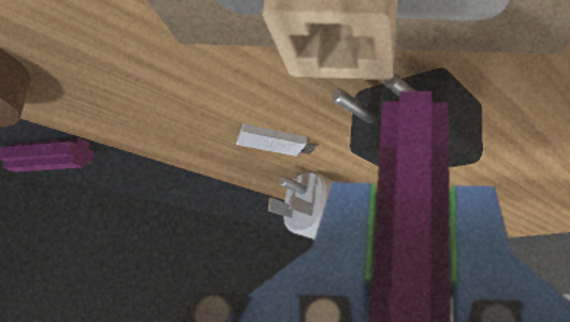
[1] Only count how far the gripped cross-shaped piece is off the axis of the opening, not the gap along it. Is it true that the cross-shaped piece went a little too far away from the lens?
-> Yes
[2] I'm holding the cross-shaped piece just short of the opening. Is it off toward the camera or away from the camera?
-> It's off away from the camera.
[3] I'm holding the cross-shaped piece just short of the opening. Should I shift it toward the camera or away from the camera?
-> I should shift it toward the camera.
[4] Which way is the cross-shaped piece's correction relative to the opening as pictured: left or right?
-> Left
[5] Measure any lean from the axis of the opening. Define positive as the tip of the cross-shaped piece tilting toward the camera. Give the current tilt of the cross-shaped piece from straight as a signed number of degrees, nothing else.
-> -9
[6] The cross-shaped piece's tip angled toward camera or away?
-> away
